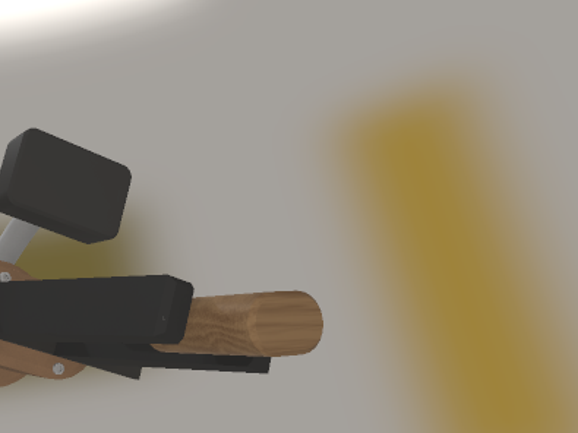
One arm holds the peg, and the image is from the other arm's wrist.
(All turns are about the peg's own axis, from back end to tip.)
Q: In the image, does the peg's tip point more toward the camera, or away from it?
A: Toward

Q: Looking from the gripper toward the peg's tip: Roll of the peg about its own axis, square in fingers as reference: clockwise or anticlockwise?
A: Clockwise
